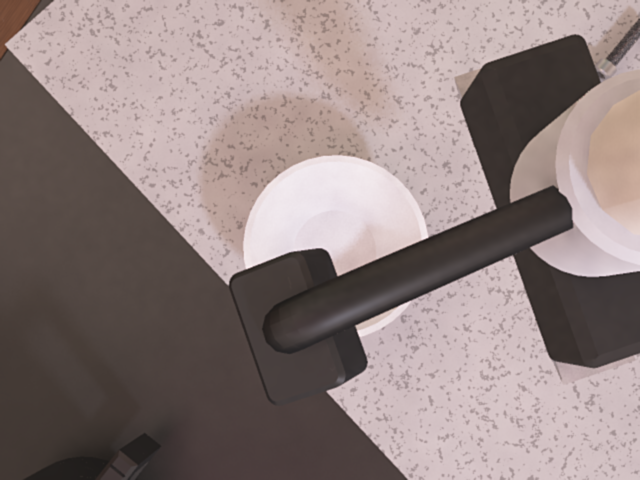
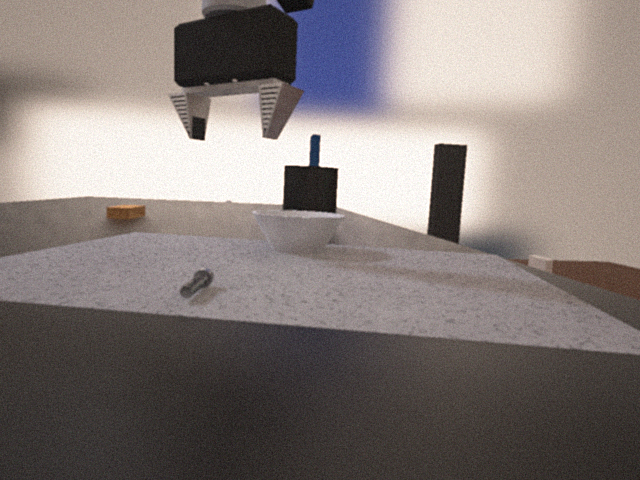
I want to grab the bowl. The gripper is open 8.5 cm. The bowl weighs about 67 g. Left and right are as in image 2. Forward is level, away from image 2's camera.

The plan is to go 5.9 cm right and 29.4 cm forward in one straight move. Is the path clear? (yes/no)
yes
